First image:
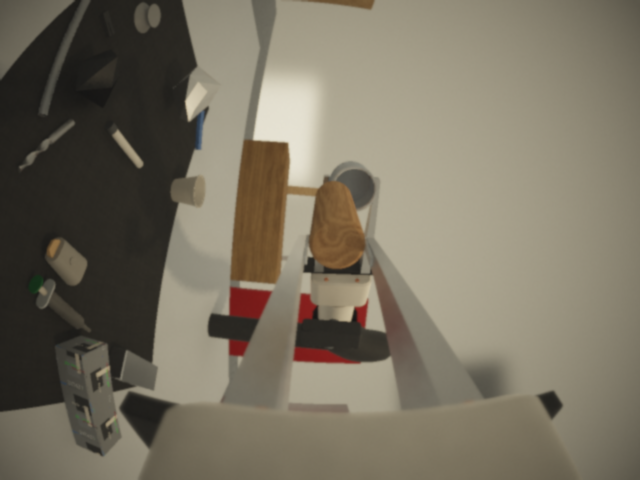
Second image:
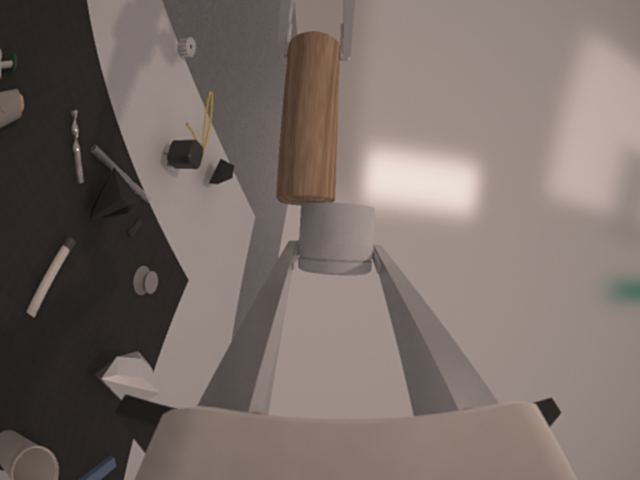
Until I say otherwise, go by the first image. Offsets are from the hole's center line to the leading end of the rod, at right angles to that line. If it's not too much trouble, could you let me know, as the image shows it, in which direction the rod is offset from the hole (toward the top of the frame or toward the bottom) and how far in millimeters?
Toward the bottom of the frame, 7.4 mm
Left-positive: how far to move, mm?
-16.7 mm
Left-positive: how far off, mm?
16.7 mm
